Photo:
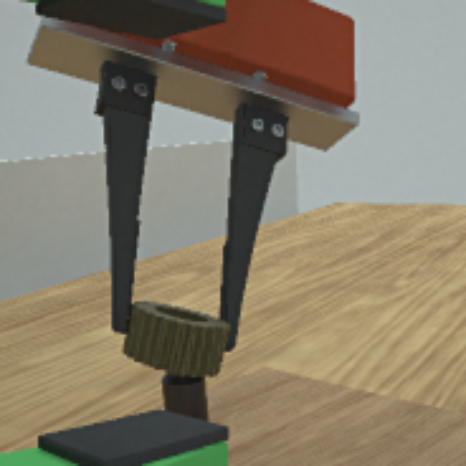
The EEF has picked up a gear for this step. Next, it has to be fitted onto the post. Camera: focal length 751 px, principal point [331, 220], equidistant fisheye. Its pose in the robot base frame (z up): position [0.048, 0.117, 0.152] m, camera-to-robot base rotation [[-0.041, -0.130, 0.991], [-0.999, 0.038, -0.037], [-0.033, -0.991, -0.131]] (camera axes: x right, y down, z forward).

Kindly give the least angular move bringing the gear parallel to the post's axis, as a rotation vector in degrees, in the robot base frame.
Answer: [-16, -8, 0]

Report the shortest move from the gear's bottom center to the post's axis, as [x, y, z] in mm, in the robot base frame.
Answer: [3.4, -2.8, 0.0]

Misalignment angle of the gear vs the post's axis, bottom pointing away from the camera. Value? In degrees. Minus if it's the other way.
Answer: -5

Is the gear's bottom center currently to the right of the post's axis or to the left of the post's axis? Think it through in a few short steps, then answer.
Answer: Bottom at [170, 361], post at [182, 373]
Gap along the axis ≈ 4.8 mm
Pushed straight on, it lands at [172, 376]
Its miss has a component of 10.9 px to the left
Scale that way ≈ 3.25 px/mm
Offset = 10.9 / 3.25 = 3.4 mm
Answer: Left

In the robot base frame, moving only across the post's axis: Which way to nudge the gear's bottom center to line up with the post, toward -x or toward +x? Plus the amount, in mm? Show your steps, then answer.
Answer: Move to the right ≈ 3.4 mm, along [0.18, -0.98, 0.00]
Move further from the camera ≈ 2.8 mm, along [0.98, 0.18, 0.00]
x: 3.4 × 0.18 + 2.8 × 0.98 = 3.4 mm
Answer: 3.4 mm +x
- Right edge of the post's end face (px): [199, 371]
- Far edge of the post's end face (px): [182, 367]
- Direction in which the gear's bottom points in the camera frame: [-0.24, 0.97, -0.02]
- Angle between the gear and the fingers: 27°
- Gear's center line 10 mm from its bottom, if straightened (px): [168, 330]
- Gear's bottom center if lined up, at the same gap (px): [181, 358]
